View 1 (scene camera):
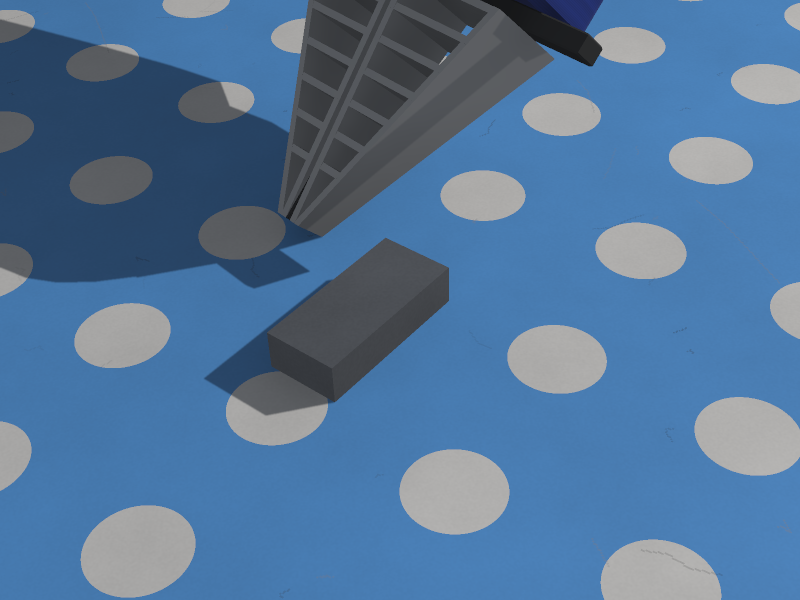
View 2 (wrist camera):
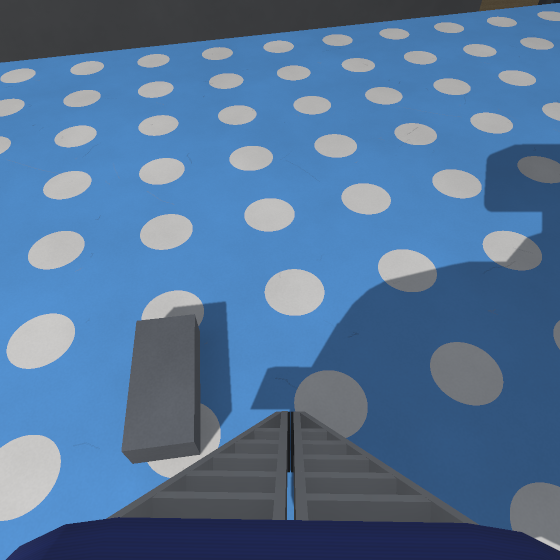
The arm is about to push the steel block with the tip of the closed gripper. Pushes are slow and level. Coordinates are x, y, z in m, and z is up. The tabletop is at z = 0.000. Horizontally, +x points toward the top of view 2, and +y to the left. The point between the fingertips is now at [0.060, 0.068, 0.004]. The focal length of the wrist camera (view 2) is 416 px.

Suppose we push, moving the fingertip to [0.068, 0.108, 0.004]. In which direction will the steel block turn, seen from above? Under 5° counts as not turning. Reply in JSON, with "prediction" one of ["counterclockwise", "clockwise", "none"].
{"prediction": "clockwise"}
